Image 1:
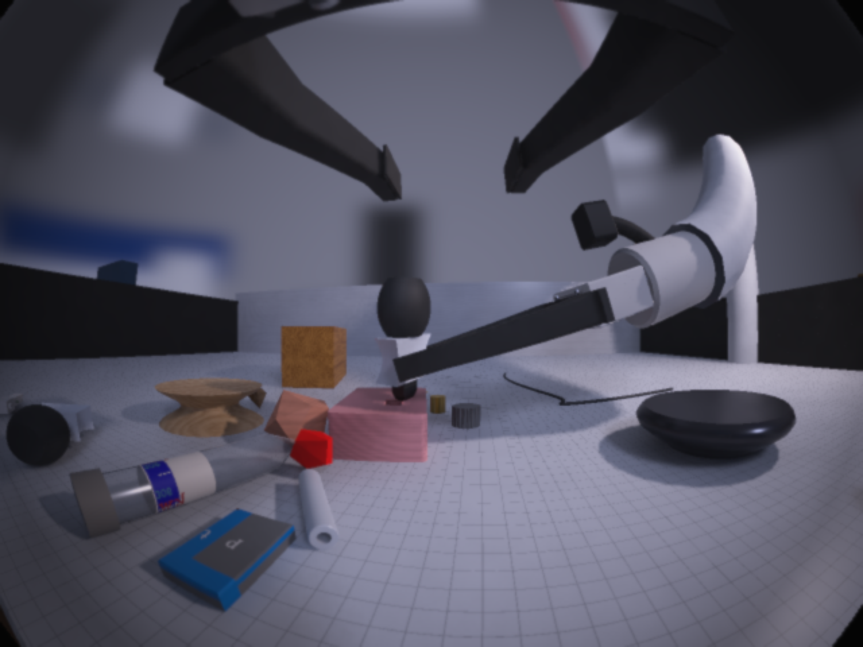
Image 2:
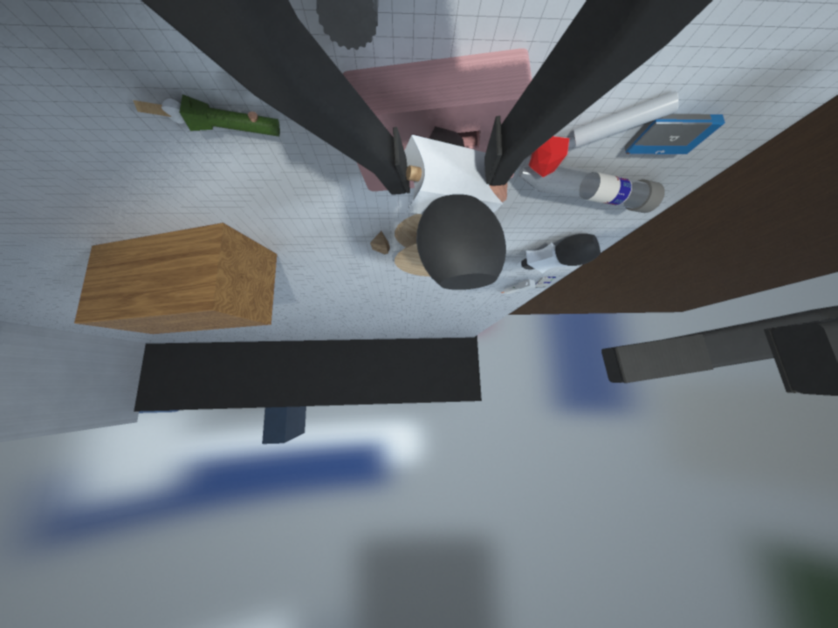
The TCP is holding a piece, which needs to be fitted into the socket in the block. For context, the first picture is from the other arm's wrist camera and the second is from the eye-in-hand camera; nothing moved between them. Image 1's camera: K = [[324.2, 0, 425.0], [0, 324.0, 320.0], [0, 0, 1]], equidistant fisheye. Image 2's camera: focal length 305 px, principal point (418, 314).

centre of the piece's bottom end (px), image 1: (404, 398)
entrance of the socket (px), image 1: (393, 402)
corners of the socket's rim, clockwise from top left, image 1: (387, 399), (402, 399), (400, 405), (383, 405)
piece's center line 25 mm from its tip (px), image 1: (404, 361)
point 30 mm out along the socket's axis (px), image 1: (392, 355)
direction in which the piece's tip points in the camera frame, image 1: [0.00, 1.00, 0.06]
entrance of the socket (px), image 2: (461, 141)
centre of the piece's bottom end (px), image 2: (442, 134)
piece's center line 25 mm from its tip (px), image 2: (450, 177)
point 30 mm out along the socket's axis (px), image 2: (464, 193)
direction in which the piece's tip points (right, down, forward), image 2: [-0.13, -0.96, 0.24]
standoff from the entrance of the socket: 0.8 mm
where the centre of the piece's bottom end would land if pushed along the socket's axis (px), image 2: (442, 132)
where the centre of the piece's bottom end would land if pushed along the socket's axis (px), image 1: (404, 399)
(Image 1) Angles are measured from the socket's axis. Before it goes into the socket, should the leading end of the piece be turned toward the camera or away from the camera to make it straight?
toward
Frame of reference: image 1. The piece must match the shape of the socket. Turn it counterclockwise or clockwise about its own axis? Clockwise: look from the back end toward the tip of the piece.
counterclockwise
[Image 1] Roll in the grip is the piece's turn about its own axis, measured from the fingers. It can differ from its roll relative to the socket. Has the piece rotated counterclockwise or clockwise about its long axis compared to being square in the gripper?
clockwise
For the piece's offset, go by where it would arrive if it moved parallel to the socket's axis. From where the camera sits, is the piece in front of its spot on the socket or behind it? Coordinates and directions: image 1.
behind
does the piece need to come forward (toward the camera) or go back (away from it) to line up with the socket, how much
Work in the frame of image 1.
forward, 9.1 mm
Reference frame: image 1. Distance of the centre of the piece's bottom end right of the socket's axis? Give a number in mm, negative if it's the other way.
7.4
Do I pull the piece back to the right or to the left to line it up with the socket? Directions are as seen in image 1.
left
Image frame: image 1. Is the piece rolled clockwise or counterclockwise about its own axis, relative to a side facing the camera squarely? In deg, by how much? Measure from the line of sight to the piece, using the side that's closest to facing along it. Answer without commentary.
32° clockwise
